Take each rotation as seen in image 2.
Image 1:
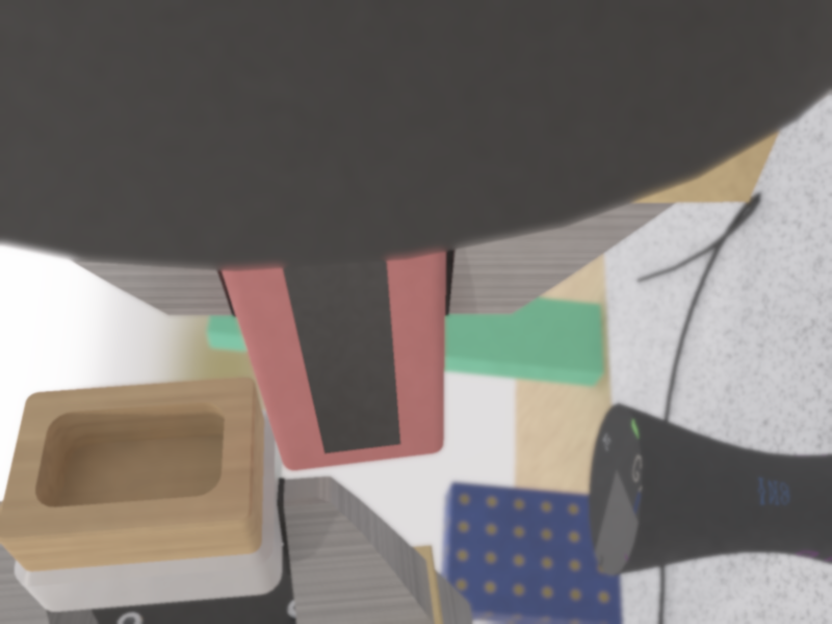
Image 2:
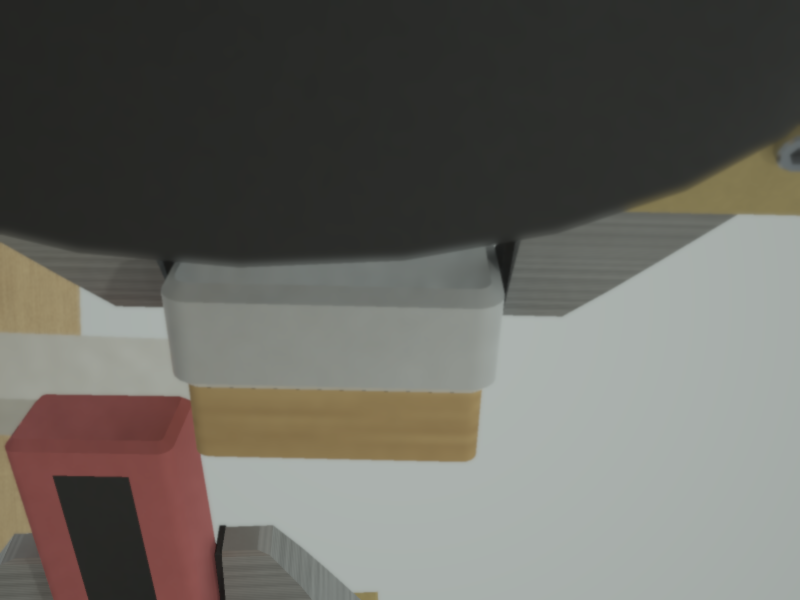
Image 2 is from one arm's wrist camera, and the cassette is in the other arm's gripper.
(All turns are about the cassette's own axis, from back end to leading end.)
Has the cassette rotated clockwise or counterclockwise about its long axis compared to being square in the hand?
Clockwise
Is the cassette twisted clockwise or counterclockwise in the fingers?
Clockwise
